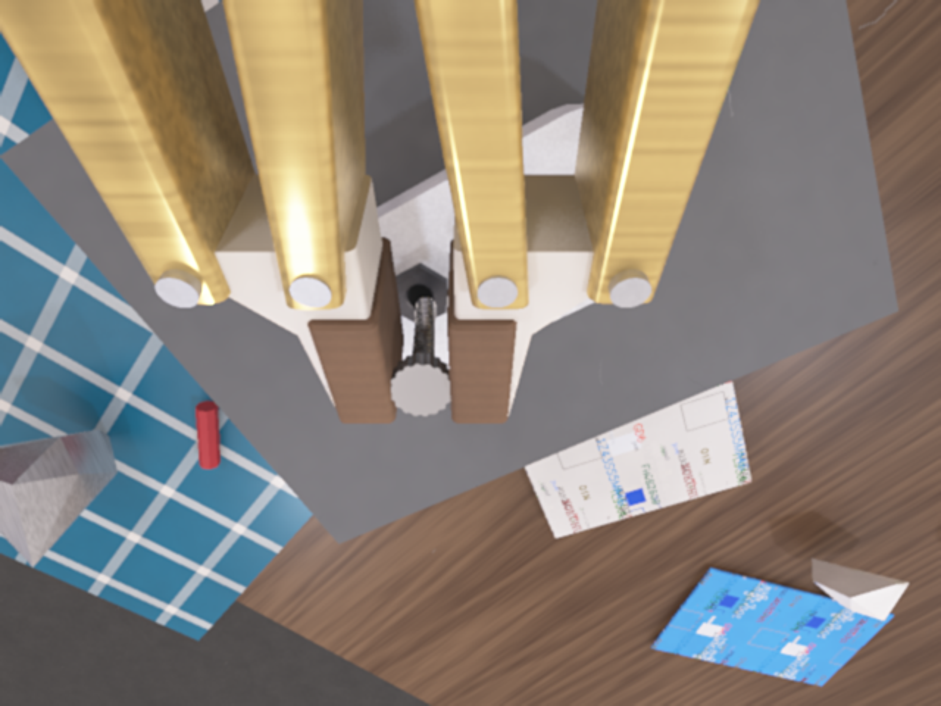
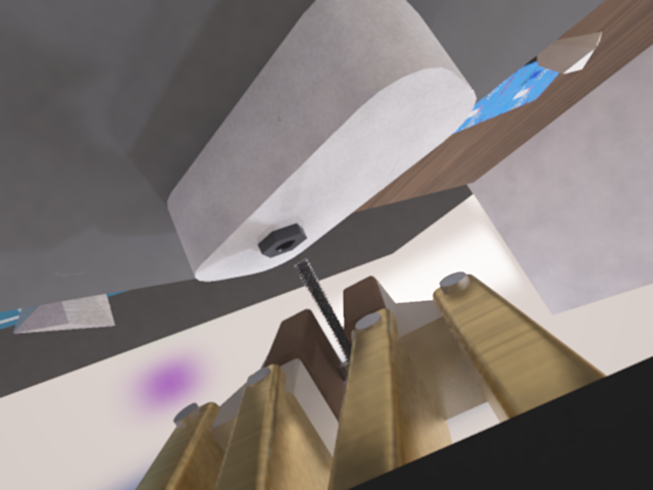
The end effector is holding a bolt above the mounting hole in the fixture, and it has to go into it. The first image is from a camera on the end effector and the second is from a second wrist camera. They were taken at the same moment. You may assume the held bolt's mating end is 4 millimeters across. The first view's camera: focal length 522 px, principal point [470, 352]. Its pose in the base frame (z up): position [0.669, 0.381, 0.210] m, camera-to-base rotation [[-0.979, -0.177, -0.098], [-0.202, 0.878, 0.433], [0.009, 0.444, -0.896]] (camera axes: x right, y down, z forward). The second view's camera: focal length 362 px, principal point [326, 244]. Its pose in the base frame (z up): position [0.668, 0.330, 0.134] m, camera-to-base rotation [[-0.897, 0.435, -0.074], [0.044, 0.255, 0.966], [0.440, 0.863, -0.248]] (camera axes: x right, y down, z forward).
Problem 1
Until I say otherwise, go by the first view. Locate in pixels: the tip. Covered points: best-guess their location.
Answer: [426, 305]
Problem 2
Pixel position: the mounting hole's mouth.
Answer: [419, 297]
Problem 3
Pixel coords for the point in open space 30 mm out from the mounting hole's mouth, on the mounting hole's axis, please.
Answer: [404, 363]
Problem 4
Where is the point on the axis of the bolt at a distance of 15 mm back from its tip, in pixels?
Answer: [424, 342]
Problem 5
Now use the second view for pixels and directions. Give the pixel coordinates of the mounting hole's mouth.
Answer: [285, 246]
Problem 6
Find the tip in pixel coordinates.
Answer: [300, 262]
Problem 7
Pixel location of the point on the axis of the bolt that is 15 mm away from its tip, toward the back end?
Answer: [329, 315]
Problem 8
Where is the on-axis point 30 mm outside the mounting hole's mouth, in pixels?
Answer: [337, 355]
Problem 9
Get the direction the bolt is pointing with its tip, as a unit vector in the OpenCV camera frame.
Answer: [-0.49, -0.85, 0.18]
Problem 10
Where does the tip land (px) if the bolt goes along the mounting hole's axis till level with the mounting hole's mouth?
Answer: [290, 242]
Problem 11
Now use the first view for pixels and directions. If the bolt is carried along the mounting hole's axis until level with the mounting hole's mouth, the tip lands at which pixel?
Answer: [427, 295]
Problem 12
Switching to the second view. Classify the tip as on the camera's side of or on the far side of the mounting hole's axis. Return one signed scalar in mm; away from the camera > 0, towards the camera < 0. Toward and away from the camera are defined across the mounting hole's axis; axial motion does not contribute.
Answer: -1
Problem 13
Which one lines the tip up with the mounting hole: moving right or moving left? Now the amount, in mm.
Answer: 2 mm left
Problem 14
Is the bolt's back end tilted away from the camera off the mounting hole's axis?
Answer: yes
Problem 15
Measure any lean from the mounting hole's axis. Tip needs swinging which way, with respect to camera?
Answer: Away from the camera.
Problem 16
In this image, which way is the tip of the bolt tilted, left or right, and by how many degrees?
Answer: Left, 3 degrees
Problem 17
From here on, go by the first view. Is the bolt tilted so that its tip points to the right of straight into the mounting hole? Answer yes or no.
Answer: no
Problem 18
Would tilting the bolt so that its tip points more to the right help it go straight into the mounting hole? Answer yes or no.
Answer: yes
